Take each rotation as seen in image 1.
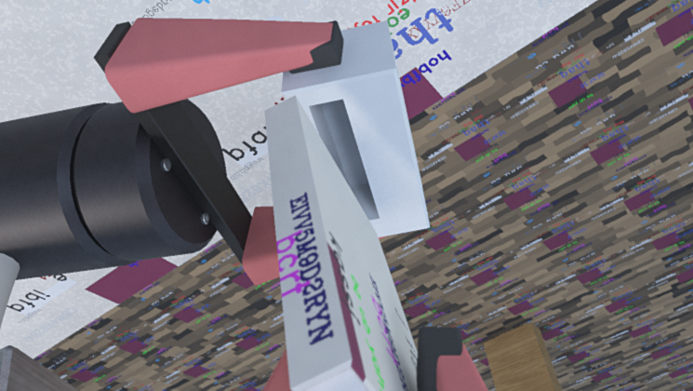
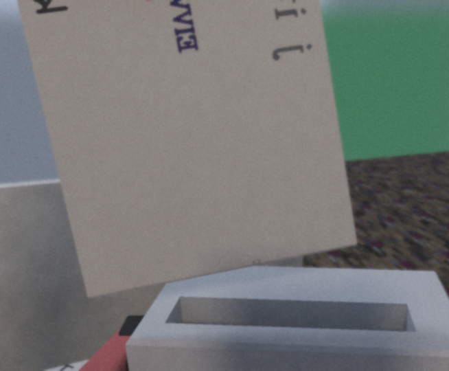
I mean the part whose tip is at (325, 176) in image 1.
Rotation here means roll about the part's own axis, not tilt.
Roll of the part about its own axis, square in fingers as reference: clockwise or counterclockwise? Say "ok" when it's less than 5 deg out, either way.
Counterclockwise

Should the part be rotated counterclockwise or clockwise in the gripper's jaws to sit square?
Clockwise
